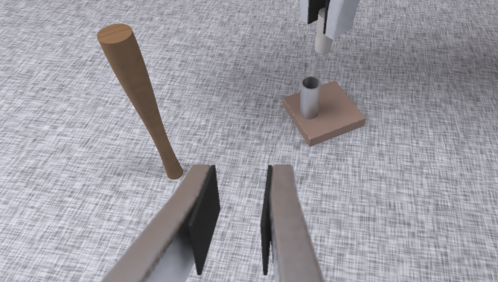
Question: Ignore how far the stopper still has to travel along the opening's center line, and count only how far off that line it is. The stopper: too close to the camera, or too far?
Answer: Too far
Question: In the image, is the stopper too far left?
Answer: No
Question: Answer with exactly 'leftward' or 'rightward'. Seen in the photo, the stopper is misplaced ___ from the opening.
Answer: rightward
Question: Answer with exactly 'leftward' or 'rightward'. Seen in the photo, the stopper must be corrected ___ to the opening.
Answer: leftward
